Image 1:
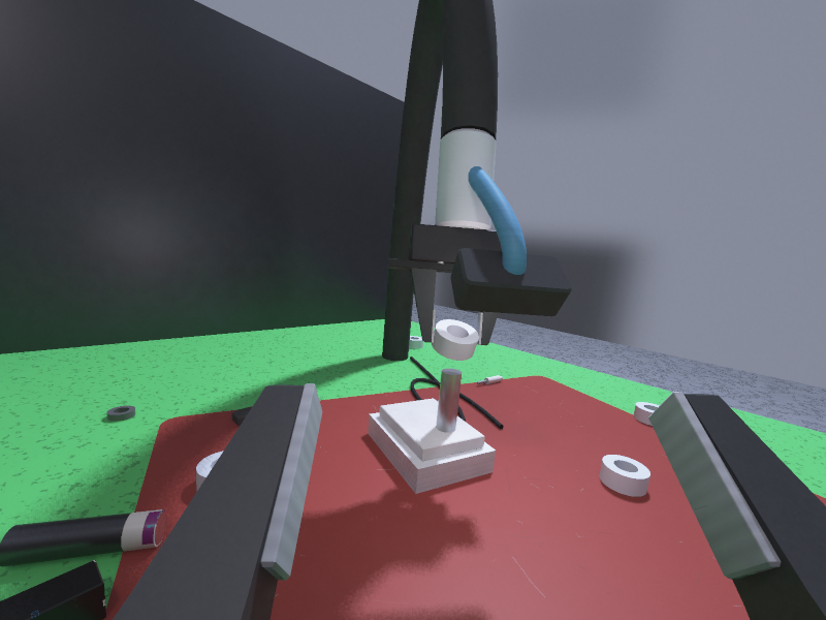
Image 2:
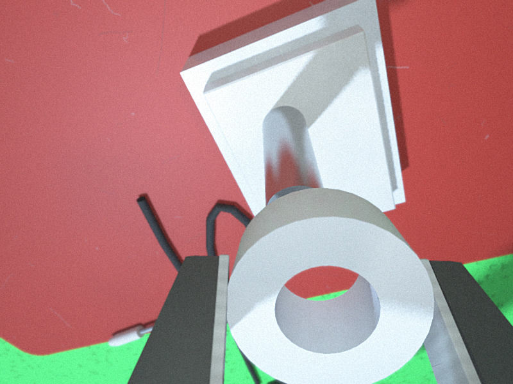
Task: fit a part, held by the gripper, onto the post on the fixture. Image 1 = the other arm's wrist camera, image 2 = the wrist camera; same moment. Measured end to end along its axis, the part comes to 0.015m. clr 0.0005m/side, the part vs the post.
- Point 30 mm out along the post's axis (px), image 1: (455, 335)
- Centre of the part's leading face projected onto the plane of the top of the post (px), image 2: (306, 202)
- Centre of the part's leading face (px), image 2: (318, 265)
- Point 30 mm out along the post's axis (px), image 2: (312, 311)
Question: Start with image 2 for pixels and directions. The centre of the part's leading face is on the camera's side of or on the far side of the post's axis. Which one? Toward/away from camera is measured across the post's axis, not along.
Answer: Camera's side
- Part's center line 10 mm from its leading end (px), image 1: (455, 337)
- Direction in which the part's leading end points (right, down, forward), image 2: [0.08, -0.30, 0.95]
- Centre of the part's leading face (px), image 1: (452, 347)
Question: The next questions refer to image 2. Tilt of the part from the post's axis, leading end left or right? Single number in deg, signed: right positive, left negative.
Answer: 1
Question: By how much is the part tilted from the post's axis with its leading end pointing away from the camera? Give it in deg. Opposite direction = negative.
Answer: 20
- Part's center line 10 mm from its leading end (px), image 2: (323, 293)
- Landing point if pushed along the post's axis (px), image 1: (449, 372)
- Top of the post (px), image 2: (297, 210)
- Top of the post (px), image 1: (451, 371)
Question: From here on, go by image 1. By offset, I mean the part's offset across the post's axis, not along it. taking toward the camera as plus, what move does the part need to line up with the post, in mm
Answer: -3.2 mm
